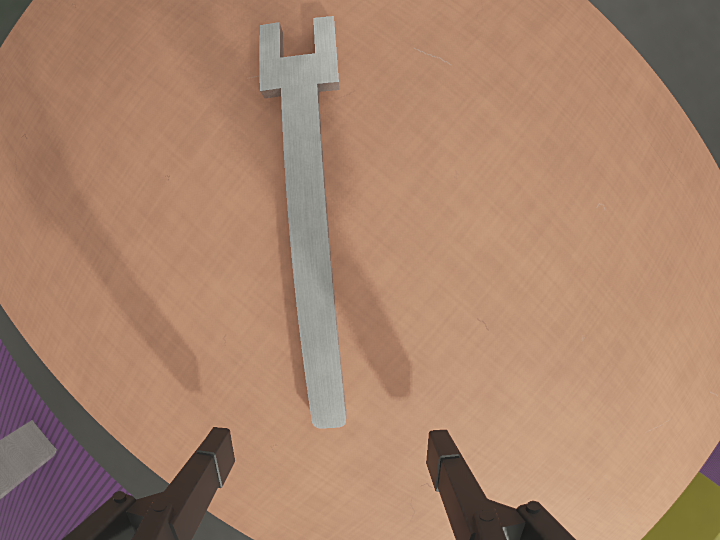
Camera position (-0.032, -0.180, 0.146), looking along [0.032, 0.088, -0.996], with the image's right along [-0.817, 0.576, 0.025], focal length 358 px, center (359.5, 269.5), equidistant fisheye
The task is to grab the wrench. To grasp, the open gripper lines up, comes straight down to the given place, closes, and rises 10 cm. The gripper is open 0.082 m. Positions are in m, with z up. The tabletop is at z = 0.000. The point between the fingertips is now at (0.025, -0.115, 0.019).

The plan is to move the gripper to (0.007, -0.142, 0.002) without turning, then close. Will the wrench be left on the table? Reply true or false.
false

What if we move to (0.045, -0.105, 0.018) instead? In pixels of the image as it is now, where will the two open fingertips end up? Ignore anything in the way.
(219, 477) and (401, 483)

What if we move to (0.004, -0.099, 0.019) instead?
(294, 452) and (486, 444)
